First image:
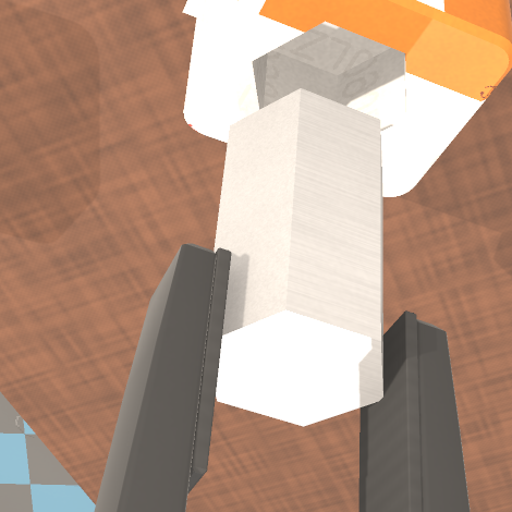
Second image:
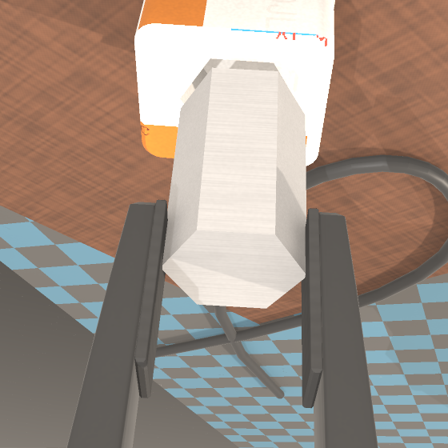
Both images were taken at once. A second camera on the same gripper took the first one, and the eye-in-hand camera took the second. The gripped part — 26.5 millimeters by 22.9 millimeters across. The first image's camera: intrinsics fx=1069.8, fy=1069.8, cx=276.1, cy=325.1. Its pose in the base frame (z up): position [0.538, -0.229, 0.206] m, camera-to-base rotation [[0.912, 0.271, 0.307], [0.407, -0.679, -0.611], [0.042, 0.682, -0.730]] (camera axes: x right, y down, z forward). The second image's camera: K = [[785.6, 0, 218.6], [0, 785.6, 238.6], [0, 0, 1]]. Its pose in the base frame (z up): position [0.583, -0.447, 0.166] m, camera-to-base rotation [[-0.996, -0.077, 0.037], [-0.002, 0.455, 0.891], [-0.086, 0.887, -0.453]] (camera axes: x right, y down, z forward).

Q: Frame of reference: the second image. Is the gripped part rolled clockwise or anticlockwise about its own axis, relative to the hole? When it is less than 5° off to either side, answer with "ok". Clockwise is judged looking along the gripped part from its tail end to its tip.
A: ok

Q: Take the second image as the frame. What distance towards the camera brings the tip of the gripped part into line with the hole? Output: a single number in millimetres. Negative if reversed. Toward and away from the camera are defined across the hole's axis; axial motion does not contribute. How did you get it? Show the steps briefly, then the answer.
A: The second image: tip at [242, 111], hole at [239, 102]
The first image: tip at [307, 154], hole at [331, 91]
Let g be the gap along the axis, d the offset away from the second image's camera, and s the offset to the right in the second image
s ≈ 0.8 mm
In the second image it looks 1.8 mm out along the axis: 0.65 g + 0.76 d = 1.8
In the first image it looks 9.8 mm out along the axis: 0.67 g - 0.66 d - 0.34 s = 9.8
Solving: g = 9.4 mm, d = -5.7 mm
Answer: -5.7

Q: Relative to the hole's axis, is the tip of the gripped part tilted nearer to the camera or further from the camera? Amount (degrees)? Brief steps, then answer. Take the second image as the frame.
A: If it were straight, the gripped part would be seen about 41° from end-on
It's seen about 43° from end-on
Its tail end leans 43 - 41 = 2° further from the camera, so its tip points nearer to the camera
Answer: 2° nearer

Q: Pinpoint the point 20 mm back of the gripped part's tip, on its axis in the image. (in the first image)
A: [302, 250]

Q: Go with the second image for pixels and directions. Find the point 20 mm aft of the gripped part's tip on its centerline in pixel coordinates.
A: [238, 181]

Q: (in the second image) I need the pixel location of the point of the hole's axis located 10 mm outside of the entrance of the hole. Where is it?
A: [236, 133]

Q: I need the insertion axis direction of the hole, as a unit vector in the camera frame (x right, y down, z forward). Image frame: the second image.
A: [0.08, -0.77, 0.63]

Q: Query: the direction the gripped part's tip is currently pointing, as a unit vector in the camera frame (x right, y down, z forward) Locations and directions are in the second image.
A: [0.06, -0.79, 0.61]

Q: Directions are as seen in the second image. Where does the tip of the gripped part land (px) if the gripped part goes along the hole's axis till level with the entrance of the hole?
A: [245, 83]

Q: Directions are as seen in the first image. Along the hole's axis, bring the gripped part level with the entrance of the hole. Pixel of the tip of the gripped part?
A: [309, 113]

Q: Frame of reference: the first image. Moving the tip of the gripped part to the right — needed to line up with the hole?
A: yes
